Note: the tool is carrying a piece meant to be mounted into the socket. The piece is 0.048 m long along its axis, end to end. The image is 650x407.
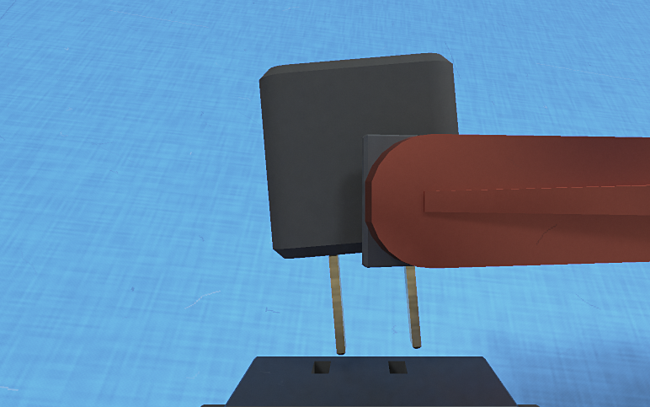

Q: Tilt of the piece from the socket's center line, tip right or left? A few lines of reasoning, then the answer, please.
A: Tip at (378,348)
30 mm back along its center line: (364,173)
If it were straight, that would be at (379,172)
The difference has a component of 14.8 px left
At about 5.87 px/mm, that's 14.8 / 5.87 = 2.5 mm
Its back end leans asin(2.5 / 30) = 5° that way, so its tip points right
=> Right
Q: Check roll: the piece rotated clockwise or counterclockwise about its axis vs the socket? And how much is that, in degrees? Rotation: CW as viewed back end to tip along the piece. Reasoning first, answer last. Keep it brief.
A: Across its tip, its midline runs from (337,352) to (420,345)
Matched to the socket, that would run from (337,352) to (420,345)
So it's rolled about 0°
=> 0 deg
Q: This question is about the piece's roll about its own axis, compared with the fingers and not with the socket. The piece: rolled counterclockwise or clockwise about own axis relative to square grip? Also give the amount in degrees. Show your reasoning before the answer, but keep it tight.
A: Across its tip, its midline runs from (337,352) to (420,345)
Square in the fingers, that would run from (338,354) to (417,343)
So it's rolled about 17° clockwise
=> Clockwise, 17 deg
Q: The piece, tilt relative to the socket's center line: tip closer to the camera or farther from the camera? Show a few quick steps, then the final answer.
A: If it were straight, the piece would be seen about 76° from end-on
It's seen about 79° from end-on
Its back end leans 79 - 76 = 3° farther from the camera, so its tip points closer to the camera
=> Closer
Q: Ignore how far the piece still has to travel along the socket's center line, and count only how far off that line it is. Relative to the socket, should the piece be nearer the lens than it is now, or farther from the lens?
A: Nearer
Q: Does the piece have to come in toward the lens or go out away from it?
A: in
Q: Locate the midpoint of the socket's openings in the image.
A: (359,367)
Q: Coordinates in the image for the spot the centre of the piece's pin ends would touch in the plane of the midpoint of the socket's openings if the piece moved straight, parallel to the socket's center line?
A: (378,362)
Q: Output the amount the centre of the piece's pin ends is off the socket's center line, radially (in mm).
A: 4.4 mm
